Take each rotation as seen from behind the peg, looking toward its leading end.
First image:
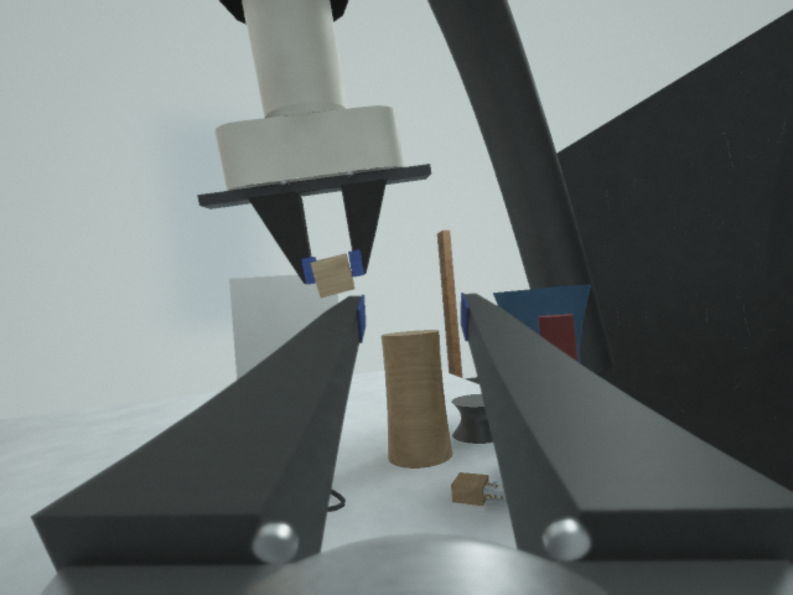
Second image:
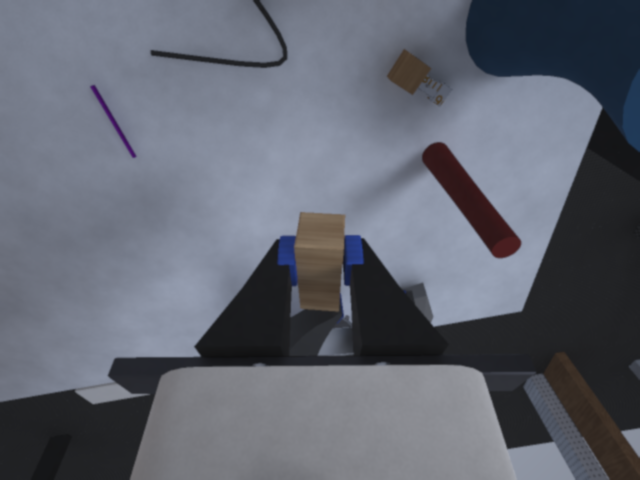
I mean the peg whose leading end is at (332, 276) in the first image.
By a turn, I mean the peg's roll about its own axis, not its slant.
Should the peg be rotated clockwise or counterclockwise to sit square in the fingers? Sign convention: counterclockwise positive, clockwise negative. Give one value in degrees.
5
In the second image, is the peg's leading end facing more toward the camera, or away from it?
away
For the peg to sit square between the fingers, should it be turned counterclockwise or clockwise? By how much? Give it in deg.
counterclockwise, 5°
